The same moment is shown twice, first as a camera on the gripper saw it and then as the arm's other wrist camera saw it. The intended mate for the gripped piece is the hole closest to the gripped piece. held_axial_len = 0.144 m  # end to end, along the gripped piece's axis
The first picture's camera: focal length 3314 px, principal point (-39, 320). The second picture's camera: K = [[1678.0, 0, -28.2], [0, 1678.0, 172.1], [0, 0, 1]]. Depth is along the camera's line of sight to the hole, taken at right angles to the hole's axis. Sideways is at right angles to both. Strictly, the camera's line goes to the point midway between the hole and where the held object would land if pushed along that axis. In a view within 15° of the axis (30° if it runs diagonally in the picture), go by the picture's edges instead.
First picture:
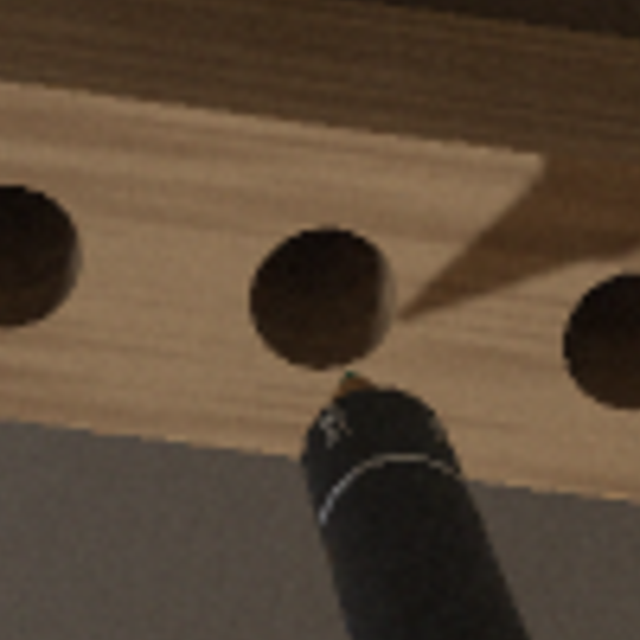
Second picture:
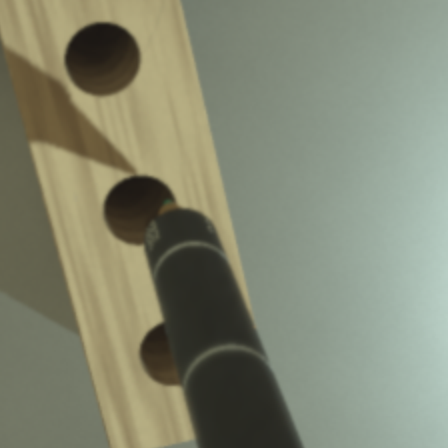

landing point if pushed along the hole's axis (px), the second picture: (163, 191)
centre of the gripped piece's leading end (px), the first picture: (349, 377)
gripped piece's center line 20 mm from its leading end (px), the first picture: (384, 483)
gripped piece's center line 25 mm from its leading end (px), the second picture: (190, 271)
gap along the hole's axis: 4.9 mm
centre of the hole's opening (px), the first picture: (324, 299)
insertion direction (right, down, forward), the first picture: [-0.01, -0.31, 0.95]
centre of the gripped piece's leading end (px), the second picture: (167, 203)
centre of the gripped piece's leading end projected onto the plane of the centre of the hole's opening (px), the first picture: (340, 354)
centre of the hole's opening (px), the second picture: (139, 210)
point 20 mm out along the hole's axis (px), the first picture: (359, 396)

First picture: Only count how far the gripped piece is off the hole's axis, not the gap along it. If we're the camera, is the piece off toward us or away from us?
away from us
